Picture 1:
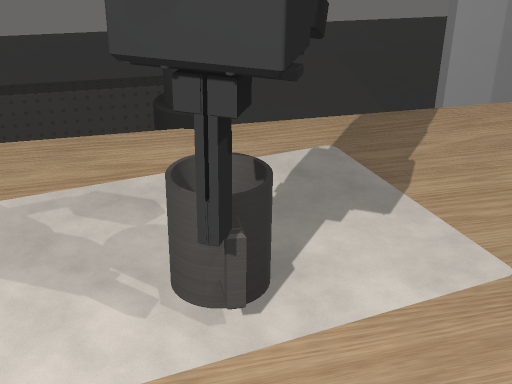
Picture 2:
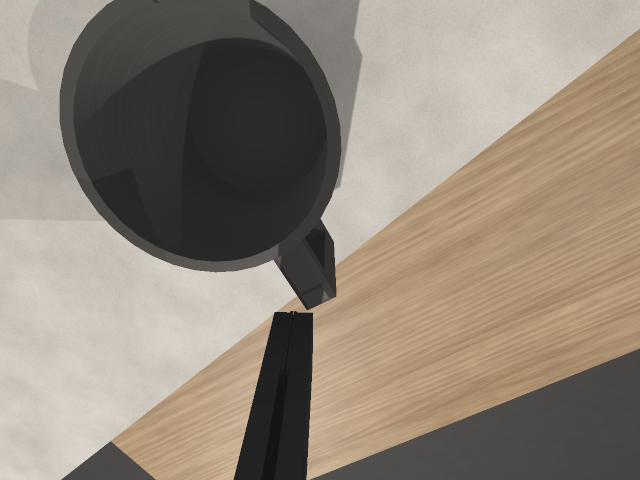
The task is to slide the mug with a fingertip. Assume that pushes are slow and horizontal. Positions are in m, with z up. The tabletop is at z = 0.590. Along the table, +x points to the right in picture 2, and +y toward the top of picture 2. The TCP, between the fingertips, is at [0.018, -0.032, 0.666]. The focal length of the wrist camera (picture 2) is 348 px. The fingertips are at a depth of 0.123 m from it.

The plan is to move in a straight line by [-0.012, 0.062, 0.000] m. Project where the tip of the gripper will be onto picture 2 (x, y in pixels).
[246, 158]

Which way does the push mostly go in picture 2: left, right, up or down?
up

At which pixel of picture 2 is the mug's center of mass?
[252, 146]

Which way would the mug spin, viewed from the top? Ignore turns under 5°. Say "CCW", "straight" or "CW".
CCW

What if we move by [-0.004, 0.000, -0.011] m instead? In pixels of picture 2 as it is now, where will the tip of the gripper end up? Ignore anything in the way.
[285, 318]

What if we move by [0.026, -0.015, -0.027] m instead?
[360, 327]

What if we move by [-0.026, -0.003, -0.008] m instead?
[227, 329]

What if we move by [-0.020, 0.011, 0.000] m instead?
[236, 310]

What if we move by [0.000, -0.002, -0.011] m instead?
[297, 322]

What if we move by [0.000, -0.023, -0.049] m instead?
[304, 312]

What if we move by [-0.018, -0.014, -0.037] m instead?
[263, 311]
